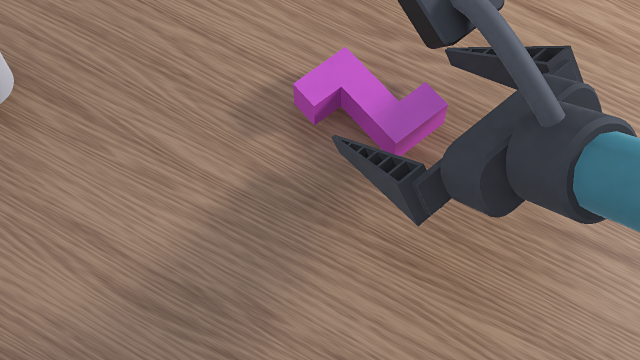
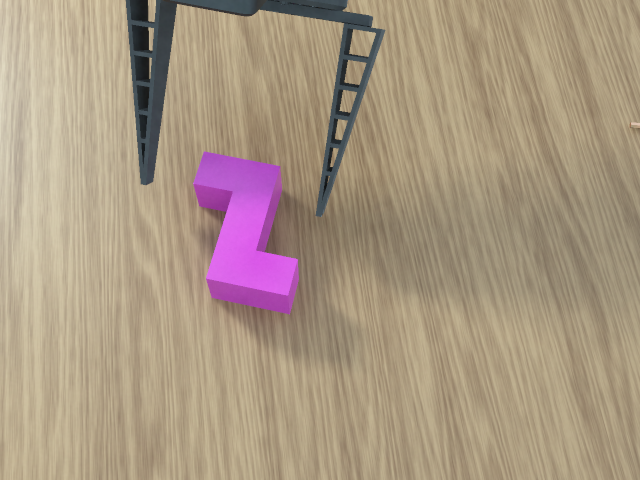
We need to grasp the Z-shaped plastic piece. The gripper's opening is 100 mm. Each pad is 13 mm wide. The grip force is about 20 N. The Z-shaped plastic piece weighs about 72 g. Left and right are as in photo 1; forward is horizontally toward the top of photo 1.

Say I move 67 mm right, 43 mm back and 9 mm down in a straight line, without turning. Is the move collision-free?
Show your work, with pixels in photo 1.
Path of the gripper's tip: (394, 99) to (495, 161)
Height above the table: 27 mm to 17 mm
Nothing is in the way.
Answer: Yes
